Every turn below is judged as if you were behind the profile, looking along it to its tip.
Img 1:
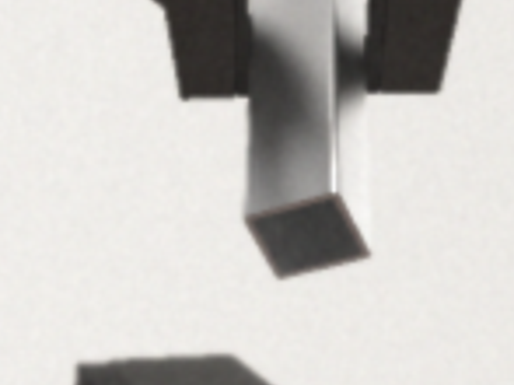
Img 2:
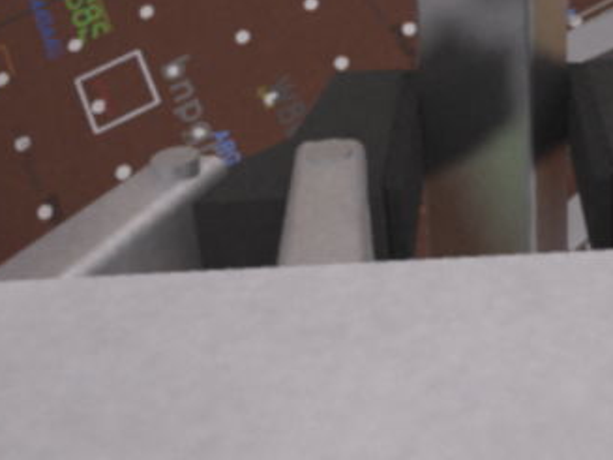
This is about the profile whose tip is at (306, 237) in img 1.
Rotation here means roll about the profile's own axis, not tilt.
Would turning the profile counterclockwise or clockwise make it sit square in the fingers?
counterclockwise
